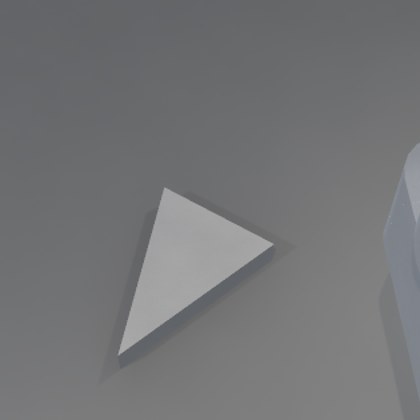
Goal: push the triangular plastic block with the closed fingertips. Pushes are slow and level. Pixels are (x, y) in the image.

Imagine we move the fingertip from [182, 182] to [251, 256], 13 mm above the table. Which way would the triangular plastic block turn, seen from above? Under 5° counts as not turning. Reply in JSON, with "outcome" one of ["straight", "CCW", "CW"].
{"outcome": "CW"}
